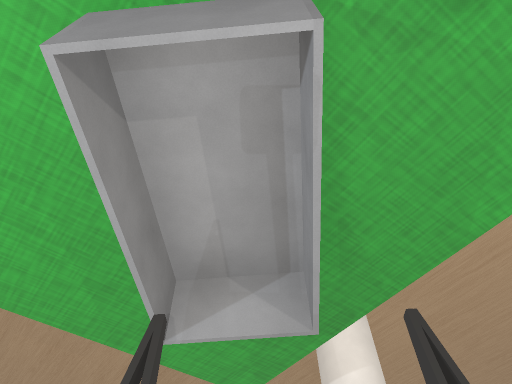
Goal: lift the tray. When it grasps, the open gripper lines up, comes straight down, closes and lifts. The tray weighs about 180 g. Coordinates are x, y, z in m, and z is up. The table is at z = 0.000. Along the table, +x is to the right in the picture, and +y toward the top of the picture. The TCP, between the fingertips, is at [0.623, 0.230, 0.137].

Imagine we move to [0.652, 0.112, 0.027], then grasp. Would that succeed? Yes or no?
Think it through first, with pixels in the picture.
Open fingertips: [252, 287] and [358, 285]
Their height above the table: 0.027 m
Way in: clear.
The fingers overlap it by 0.031 m from their tips.
Width at the pads: 0.004 m
Once gripped, the pads press on it head-on.
Weight: about 180 g
Center of mass: [221, 190], 0.104 m horizontally from the middle of where it's gripped
The pads can hold that.
Answer: Yes

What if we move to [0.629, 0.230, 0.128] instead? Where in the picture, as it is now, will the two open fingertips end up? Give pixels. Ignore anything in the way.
[187, 293] and [412, 289]

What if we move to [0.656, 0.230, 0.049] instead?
[260, 169] and [412, 166]

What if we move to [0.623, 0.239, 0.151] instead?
[153, 339] and [427, 333]

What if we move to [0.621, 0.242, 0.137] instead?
[155, 294] and [407, 289]

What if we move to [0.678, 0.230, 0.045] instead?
[302, 164] and [452, 161]
